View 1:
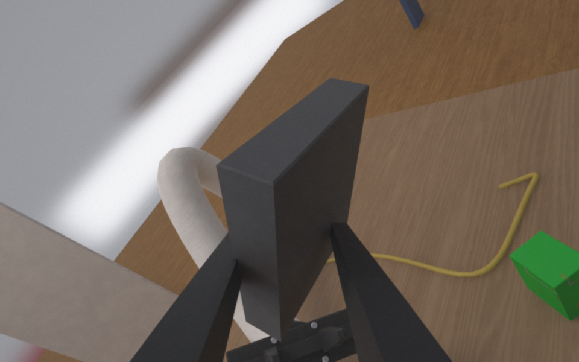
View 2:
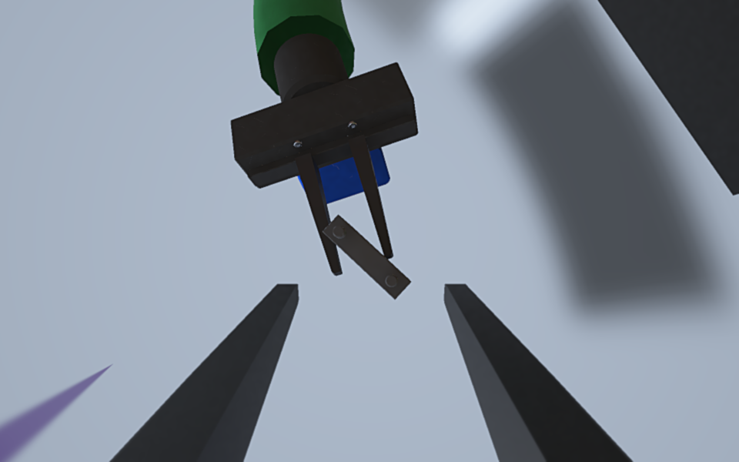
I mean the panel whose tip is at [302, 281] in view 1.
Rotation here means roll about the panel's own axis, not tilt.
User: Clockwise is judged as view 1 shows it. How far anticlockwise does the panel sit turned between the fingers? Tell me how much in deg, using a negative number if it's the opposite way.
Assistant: -29
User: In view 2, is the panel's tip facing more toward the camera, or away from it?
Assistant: toward
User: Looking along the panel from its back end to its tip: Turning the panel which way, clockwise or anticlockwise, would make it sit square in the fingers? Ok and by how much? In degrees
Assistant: anticlockwise, 29°
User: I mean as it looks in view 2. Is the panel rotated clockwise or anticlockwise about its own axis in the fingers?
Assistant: anticlockwise
